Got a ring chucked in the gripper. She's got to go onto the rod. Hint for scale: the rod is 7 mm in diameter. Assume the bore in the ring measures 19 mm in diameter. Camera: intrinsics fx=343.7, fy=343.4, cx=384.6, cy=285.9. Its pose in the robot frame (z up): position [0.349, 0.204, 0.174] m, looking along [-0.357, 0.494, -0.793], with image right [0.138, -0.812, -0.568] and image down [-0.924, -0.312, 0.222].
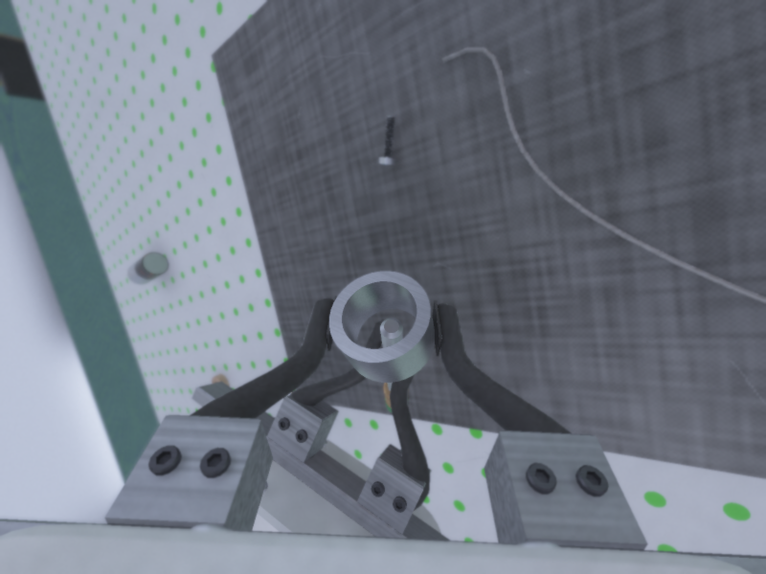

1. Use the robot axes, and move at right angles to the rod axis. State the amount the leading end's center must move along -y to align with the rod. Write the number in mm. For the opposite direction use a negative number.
-3
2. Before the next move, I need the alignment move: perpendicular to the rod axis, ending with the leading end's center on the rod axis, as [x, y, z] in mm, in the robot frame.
[3.5, 2.9, -3.9]
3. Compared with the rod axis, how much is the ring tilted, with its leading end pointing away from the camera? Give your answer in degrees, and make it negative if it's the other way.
-1
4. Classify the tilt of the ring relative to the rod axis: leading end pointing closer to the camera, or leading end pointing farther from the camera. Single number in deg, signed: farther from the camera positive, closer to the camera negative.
-1
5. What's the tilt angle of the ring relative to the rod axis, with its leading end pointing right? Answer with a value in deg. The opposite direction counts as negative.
9
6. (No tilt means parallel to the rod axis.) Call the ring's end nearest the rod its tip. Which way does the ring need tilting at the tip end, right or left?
Left
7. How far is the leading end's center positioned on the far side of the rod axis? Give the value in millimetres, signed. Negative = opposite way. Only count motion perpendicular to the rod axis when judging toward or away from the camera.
-6
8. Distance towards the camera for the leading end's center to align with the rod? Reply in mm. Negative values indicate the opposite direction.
-6
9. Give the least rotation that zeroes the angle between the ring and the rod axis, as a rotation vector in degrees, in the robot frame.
[5, 4, -6]
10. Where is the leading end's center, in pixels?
(389, 338)
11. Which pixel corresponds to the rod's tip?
(391, 326)
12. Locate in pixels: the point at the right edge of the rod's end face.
(399, 325)
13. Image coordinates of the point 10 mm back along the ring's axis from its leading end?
(382, 321)
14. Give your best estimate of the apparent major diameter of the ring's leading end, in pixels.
91
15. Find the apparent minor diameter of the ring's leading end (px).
81
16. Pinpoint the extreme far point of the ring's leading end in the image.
(386, 300)
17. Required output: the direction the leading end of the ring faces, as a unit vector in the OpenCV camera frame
[0.20, 0.55, 0.81]
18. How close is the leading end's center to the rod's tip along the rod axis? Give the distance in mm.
4 mm
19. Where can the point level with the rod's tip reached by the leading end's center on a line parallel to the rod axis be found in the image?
(390, 344)
